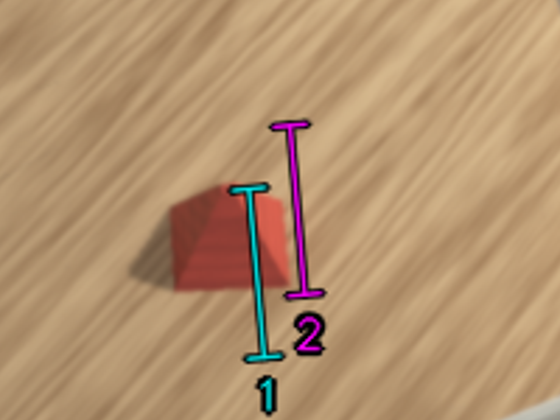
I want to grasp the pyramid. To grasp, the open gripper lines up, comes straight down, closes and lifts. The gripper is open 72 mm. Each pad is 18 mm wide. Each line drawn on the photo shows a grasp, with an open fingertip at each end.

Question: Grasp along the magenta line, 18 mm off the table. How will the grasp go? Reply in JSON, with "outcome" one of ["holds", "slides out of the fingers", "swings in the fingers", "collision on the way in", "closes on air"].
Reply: {"outcome": "closes on air"}
